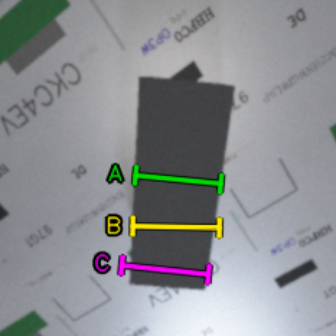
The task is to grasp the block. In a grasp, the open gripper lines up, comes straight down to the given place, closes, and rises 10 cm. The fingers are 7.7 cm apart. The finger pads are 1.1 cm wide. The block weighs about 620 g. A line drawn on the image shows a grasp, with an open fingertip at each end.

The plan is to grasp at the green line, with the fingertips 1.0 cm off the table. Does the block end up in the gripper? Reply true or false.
true
